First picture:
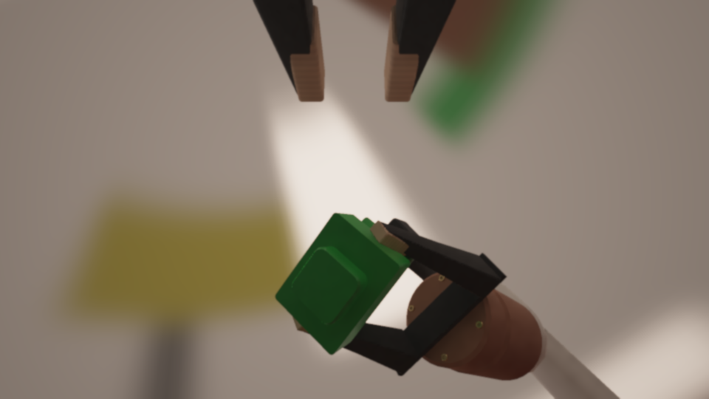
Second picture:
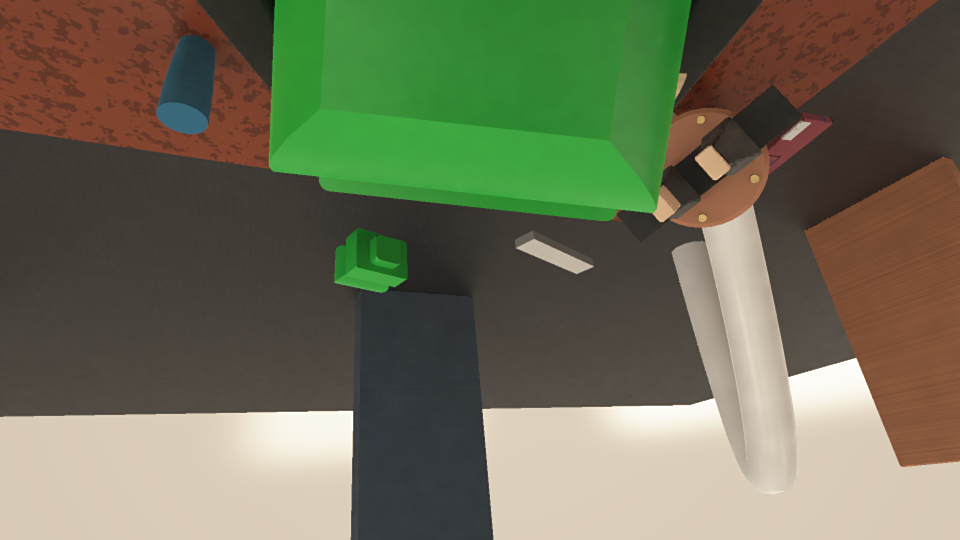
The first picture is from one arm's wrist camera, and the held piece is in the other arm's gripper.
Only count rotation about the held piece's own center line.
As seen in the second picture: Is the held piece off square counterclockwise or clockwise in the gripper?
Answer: Clockwise

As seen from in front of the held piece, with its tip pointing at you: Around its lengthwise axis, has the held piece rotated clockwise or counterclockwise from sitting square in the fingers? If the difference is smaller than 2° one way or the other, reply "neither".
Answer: Counterclockwise

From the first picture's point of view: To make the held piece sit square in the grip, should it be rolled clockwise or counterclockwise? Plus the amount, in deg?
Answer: 6° clockwise

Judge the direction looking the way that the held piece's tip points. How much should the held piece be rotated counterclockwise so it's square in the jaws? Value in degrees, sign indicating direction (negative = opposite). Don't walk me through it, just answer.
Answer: 6
